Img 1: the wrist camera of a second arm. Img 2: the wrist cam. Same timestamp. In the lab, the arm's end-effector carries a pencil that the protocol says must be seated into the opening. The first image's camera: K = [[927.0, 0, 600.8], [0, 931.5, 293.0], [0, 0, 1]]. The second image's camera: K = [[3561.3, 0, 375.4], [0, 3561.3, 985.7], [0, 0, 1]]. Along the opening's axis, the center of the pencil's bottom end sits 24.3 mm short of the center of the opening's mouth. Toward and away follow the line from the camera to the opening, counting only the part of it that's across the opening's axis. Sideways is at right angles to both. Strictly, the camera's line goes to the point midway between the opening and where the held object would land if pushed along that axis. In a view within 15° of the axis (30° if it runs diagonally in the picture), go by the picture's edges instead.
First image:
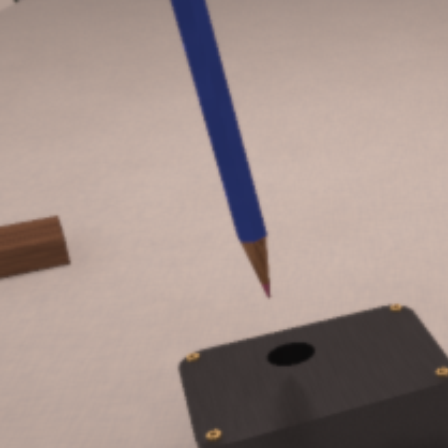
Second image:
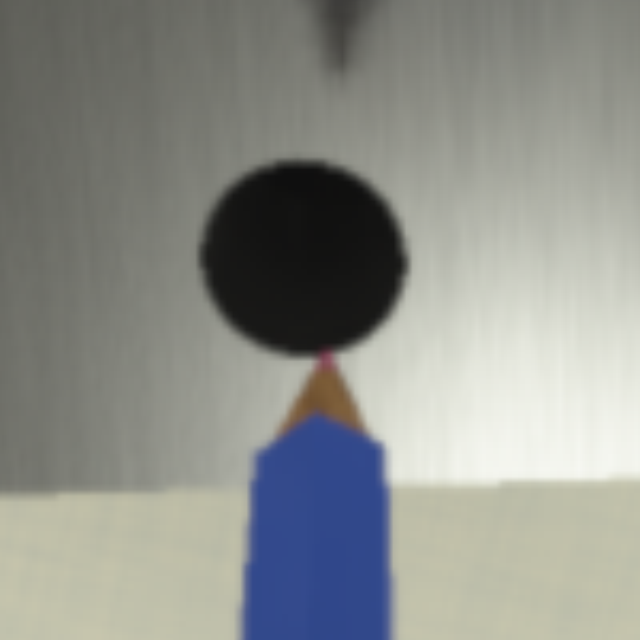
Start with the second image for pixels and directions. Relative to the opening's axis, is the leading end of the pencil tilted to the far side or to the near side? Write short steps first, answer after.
If it were straight, the pencil would be seen about 23° from end-on
It's seen about 21° from end-on
Its back end leans 23 - 21 = 2° to the near side, so its leading end points to the far side
Answer: far side
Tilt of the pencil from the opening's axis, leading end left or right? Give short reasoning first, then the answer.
Leading end at (326, 358)
30 mm back along its center line: (321, 524)
If it were straight, that would be at (295, 533)
The difference has a component of 23.9 px right
At about 15.26 px/mm, that's 23.9 / 15.26 = 1.6 mm
Its back end leans asin(1.6 / 30) = 3° that way, so its leading end points left
Answer: left
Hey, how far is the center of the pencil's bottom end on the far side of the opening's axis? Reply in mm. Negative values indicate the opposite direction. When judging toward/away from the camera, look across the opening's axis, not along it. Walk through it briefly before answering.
The second image: leading end at (326, 358), opening at (303, 260)
The first image: leading end at (269, 297), opening at (291, 353)
Let g be the gap along the axis, d the offset away from the second image's camera, and s the offset to the right in the second image
s ≈ 3.1 mm
In the second image it looks 6.5 mm out along the axis: 0.36 g + 0.93 d - 0.01 s = 6.5
In the first image it looks 20.3 mm out along the axis: 0.88 g + 0.48 d + 0.07 s = 20.3
Solving: g = 24.1 mm, d = -2.3 mm
Answer: -2.3
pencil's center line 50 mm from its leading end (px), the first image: (231, 159)
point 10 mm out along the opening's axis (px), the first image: (286, 329)
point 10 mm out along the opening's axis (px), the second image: (293, 307)
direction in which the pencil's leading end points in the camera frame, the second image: [0.00, -0.51, 0.86]
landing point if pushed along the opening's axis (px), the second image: (348, 239)
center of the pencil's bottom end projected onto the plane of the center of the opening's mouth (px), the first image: (281, 358)
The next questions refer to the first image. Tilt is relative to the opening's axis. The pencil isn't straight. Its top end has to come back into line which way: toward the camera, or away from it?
away
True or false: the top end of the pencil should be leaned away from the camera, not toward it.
True
